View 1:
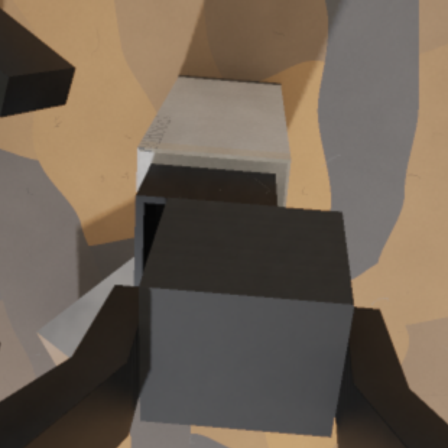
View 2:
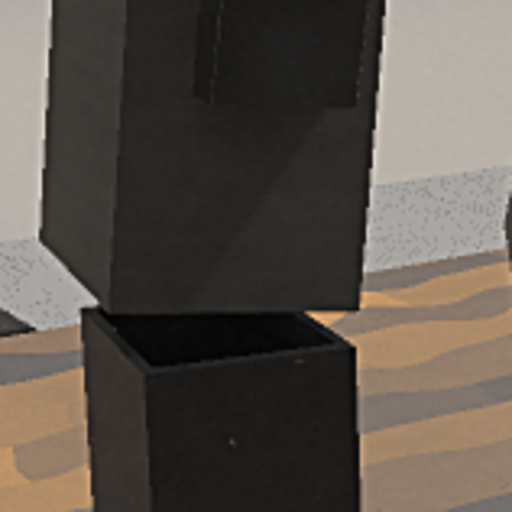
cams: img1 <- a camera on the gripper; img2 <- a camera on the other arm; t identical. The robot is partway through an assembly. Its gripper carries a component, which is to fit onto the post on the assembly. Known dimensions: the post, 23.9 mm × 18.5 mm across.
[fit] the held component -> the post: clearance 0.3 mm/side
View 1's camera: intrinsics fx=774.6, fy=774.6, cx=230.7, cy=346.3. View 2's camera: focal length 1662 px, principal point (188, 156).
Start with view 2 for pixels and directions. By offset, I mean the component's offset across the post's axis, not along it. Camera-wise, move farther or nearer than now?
Nearer
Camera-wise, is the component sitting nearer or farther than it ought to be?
farther
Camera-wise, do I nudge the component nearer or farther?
nearer
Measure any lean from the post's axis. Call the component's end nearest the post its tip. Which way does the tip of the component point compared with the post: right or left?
Left
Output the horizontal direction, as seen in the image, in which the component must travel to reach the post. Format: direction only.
right
